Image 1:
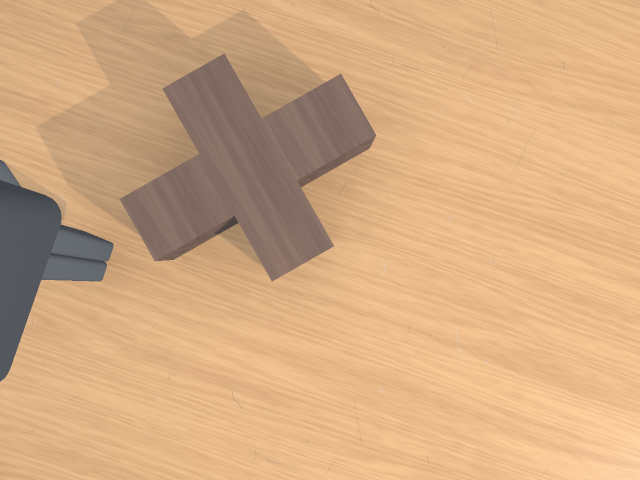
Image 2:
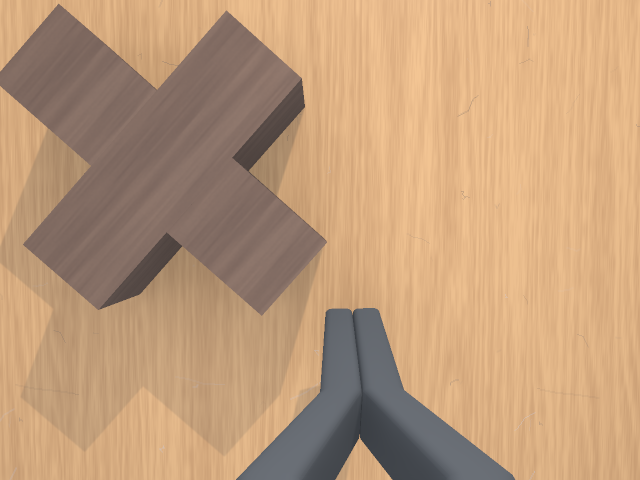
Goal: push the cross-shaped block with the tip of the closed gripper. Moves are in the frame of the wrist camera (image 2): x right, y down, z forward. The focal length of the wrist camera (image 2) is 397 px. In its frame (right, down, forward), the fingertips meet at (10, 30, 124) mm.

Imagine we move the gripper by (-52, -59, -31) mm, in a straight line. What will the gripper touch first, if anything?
The cross-shaped block

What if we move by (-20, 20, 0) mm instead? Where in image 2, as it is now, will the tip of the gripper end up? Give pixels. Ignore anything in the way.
(287, 397)

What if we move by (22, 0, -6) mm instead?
(427, 339)
